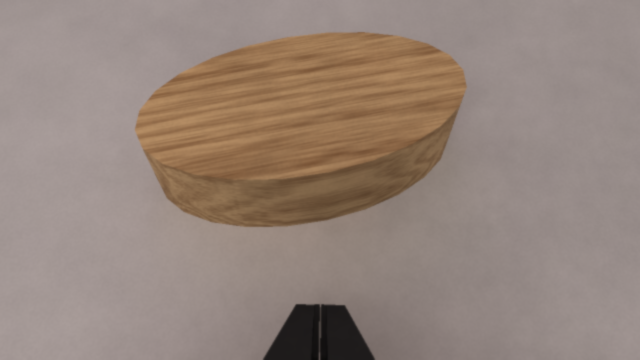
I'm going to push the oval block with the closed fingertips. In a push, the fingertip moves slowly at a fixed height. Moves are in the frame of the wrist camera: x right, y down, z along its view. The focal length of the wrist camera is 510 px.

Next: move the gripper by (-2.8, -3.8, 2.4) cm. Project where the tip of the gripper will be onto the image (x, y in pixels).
(231, 178)

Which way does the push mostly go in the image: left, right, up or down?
up

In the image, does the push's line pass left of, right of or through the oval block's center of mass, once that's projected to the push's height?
Left of it

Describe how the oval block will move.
It slides, and turns clockwise by about 20° (seen from above).
